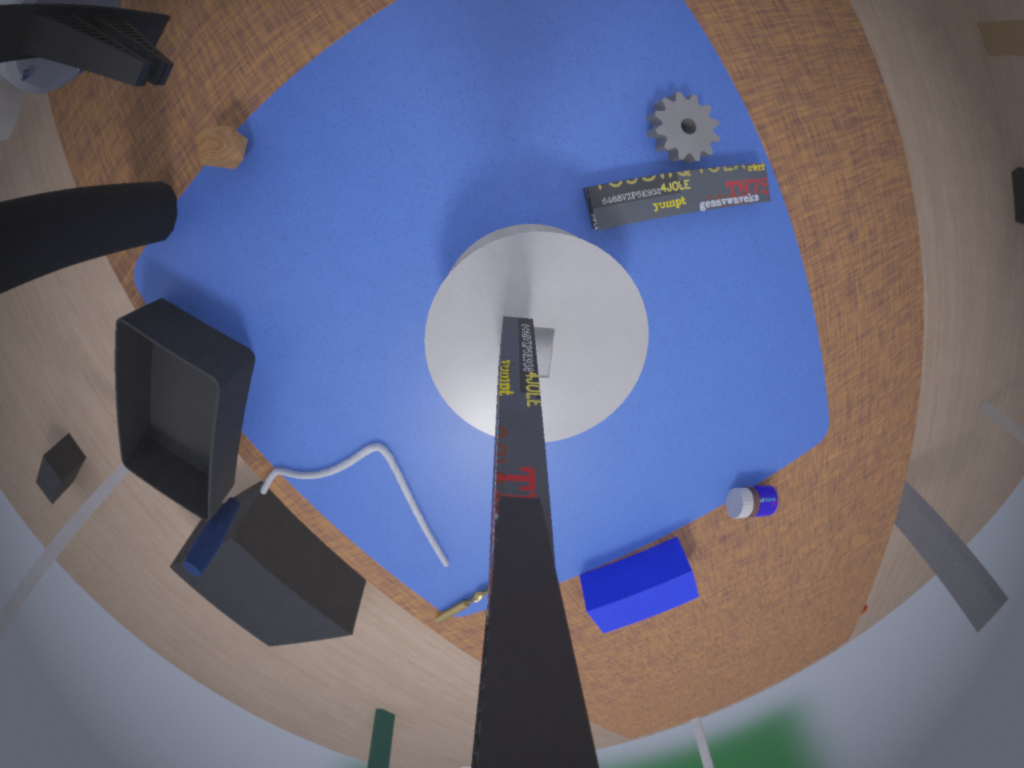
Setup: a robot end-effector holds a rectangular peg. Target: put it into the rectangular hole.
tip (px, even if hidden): [515, 341]
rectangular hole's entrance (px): [537, 352]
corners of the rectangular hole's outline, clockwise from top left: [526, 326], [554, 328], [548, 377], [521, 375]
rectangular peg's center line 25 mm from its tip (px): [515, 373]
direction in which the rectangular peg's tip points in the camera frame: [0.00, -0.58, 0.82]
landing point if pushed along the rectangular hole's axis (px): [514, 334]
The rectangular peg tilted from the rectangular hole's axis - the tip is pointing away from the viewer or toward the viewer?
toward
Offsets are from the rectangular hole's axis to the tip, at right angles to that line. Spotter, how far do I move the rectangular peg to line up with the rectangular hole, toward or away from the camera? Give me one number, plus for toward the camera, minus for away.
-11.1 mm
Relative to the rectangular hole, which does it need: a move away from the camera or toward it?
away
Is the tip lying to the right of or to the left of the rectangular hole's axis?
left
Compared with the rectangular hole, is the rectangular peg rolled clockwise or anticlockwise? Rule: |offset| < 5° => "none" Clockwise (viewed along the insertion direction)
none
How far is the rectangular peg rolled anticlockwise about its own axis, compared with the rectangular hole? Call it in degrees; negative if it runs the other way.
-1
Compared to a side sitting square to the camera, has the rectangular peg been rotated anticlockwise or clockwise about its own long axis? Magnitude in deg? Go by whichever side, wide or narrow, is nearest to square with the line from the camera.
7° clockwise
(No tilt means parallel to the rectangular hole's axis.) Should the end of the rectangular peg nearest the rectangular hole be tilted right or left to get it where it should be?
left
